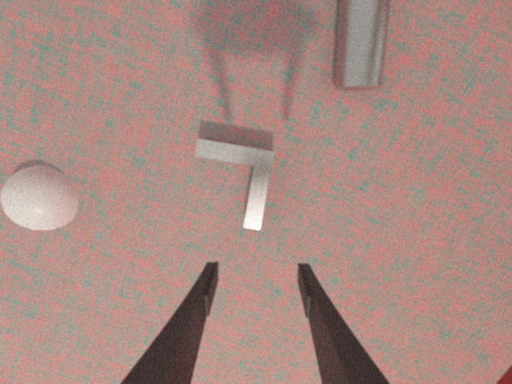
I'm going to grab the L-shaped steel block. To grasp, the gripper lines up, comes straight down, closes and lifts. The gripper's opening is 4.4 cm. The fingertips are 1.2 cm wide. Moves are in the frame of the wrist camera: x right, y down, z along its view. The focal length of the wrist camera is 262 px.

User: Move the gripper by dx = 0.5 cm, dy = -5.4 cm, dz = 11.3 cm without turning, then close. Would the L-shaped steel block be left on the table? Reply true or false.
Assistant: false

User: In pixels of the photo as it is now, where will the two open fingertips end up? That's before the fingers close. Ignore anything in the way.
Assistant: (240, 181) and (284, 182)

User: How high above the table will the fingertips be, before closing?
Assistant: 1.3 cm

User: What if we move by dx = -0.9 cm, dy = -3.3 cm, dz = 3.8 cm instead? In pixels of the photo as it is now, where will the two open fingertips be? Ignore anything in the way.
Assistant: (213, 206) and (275, 207)
